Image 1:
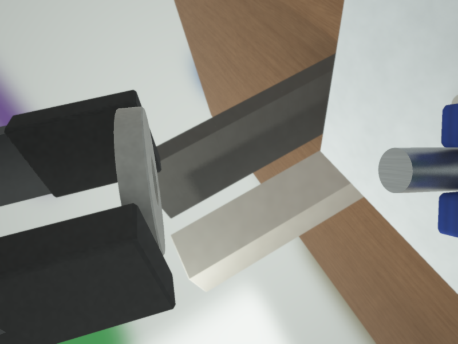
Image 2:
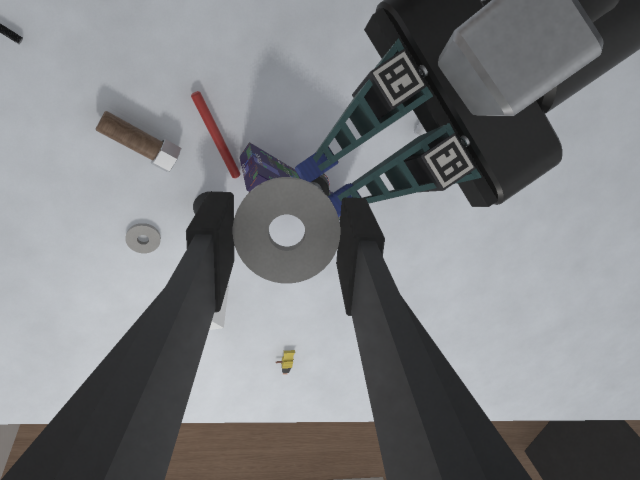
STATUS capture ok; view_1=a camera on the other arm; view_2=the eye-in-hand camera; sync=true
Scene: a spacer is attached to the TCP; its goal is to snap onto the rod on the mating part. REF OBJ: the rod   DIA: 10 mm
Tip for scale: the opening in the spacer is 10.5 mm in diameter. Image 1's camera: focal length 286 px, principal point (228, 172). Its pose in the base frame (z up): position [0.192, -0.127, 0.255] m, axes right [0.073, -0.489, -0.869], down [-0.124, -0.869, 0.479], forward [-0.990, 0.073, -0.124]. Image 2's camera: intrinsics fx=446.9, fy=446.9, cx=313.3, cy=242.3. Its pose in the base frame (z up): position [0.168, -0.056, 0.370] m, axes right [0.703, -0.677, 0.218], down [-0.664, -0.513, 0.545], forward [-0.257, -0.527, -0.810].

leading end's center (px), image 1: (155, 181)
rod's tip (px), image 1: (394, 170)
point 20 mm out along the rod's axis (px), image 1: (309, 172)
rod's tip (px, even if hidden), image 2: (308, 198)
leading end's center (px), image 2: (287, 229)
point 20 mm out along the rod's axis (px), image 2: (306, 203)
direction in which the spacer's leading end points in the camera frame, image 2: [-0.05, -0.26, 0.96]
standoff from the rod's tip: 51.2 mm
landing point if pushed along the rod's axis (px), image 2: (298, 209)
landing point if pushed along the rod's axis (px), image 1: (375, 174)

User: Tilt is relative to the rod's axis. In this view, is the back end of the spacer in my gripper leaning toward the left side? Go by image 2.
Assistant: No

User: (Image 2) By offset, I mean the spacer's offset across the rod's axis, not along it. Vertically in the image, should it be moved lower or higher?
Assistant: Higher

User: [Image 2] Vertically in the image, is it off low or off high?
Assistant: Low

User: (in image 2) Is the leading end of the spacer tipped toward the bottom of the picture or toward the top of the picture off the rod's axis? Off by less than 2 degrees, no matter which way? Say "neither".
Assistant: up

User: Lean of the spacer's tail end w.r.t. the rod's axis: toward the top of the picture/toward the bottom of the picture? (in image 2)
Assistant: down

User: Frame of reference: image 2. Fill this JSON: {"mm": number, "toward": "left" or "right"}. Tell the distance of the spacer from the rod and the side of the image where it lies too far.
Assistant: {"mm": 4.1, "toward": "left"}

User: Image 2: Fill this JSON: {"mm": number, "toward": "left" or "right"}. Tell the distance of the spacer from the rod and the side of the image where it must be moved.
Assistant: {"mm": 4.1, "toward": "right"}
